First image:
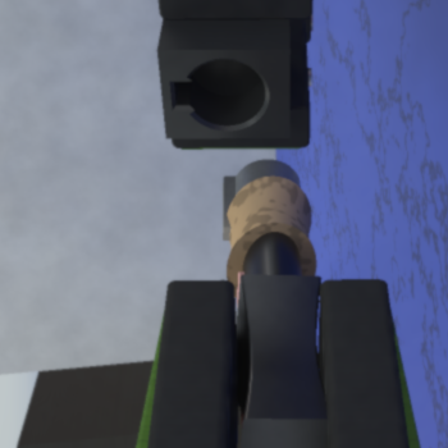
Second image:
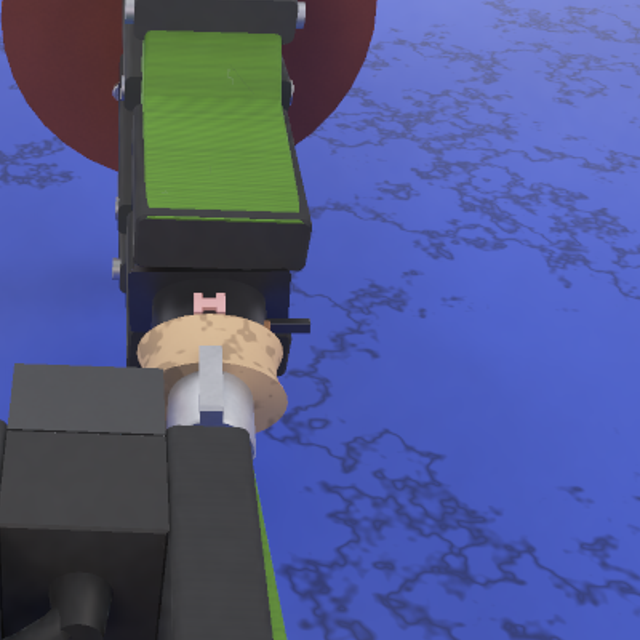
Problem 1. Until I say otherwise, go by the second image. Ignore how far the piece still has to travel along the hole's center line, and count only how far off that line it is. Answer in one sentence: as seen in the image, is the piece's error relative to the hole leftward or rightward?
Its error is rightward.
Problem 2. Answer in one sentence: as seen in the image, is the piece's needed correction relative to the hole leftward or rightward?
Its needed correction is leftward.
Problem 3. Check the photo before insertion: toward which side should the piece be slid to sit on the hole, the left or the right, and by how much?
The left, 16.4 mm
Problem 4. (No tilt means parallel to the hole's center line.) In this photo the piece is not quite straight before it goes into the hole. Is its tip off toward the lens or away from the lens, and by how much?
Toward the lens, 2°
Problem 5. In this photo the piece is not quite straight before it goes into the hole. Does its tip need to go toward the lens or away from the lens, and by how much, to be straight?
Away from the lens, 2°
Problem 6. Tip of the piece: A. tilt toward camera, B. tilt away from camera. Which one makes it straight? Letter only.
B
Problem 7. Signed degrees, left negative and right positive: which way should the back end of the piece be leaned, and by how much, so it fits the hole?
-3°
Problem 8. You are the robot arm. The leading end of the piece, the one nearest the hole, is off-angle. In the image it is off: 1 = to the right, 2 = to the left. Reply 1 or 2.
2
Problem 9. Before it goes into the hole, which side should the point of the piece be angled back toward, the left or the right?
It should be angled back toward the right.
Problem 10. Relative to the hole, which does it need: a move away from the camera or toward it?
toward
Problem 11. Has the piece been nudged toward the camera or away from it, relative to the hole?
Away from it
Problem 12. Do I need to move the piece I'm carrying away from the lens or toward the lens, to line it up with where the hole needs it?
I need to move it toward the lens.
